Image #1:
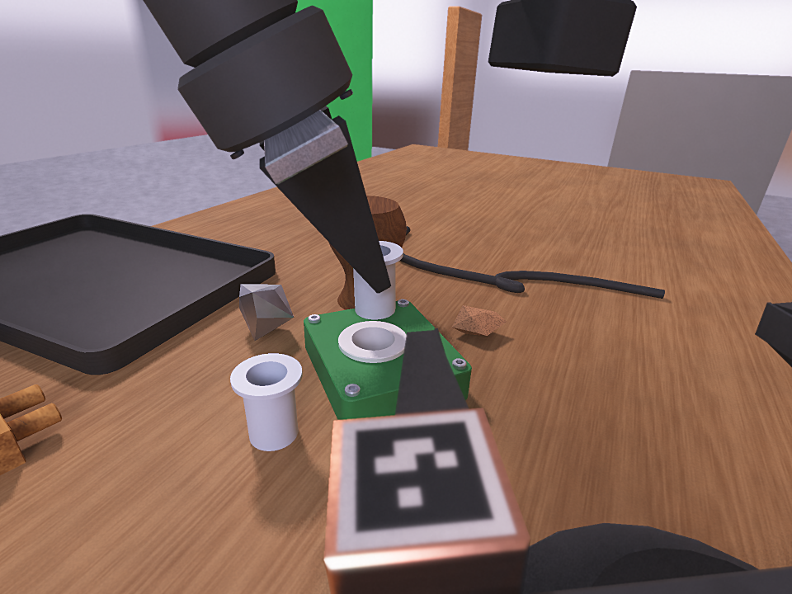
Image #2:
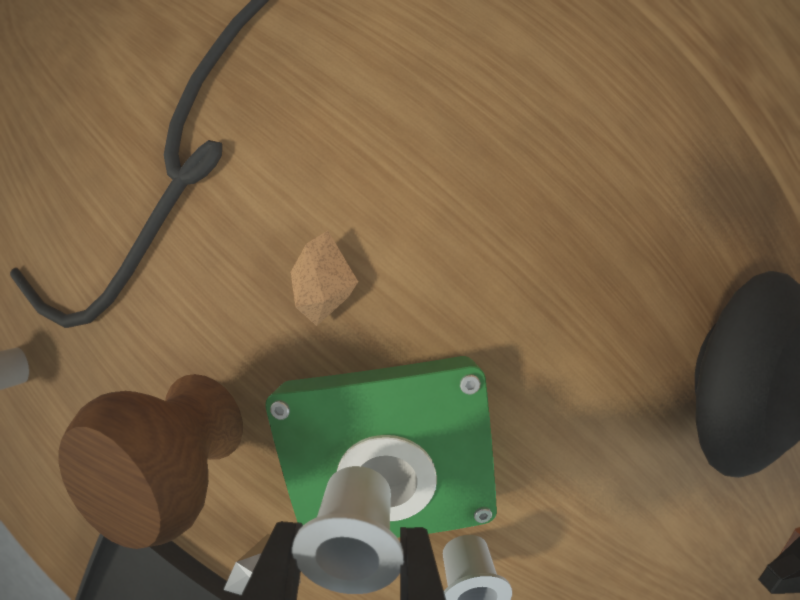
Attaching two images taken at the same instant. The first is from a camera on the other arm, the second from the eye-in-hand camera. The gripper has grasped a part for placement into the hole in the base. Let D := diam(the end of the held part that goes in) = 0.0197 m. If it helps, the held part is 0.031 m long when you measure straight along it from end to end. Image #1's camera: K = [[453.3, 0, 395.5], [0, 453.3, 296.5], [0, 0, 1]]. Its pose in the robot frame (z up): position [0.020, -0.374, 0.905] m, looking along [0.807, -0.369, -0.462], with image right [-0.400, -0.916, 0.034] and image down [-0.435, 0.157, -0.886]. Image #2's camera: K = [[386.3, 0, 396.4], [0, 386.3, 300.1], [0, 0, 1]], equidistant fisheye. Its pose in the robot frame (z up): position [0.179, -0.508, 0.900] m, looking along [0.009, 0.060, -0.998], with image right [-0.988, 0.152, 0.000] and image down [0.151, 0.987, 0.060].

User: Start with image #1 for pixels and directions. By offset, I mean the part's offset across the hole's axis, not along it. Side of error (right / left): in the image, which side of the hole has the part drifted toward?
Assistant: Right

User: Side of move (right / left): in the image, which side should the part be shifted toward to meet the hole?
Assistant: Left

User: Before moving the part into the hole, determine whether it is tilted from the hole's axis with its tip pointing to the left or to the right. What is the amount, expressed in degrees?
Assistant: 2 degrees right

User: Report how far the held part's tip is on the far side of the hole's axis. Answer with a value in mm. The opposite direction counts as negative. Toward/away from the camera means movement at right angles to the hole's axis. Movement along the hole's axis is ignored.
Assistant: 9
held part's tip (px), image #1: (375, 309)
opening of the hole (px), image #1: (373, 338)
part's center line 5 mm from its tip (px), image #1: (375, 300)
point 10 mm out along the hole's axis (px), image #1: (373, 320)
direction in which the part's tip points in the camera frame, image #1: [0.00, 0.88, 0.47]
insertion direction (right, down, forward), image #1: [-0.03, 0.89, 0.46]
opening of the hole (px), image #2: (386, 482)
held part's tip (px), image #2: (358, 492)
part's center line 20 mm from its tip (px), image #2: (351, 533)
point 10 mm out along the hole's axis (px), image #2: (385, 498)
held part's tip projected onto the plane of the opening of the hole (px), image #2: (361, 475)
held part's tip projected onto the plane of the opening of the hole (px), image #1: (375, 329)

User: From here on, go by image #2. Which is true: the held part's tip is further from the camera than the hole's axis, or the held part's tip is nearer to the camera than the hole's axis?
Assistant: nearer

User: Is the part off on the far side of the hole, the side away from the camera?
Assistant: No
